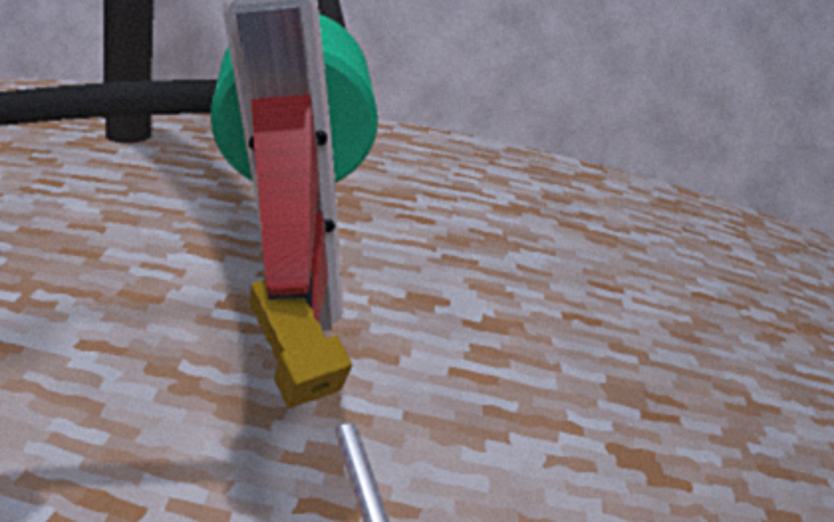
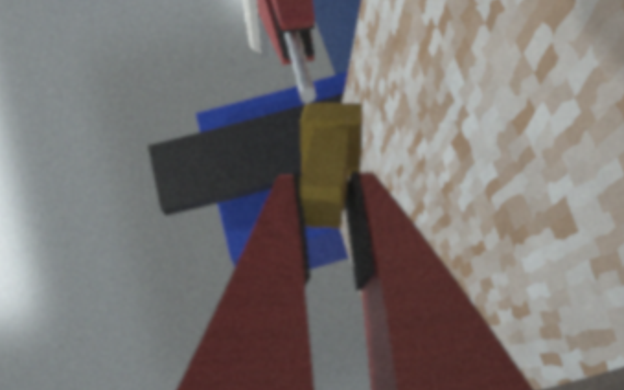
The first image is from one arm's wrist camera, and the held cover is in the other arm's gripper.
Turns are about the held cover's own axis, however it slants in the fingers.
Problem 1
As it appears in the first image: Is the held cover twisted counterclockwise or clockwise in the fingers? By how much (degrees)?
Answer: 7.1 deg clockwise
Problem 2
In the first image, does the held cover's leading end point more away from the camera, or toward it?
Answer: toward
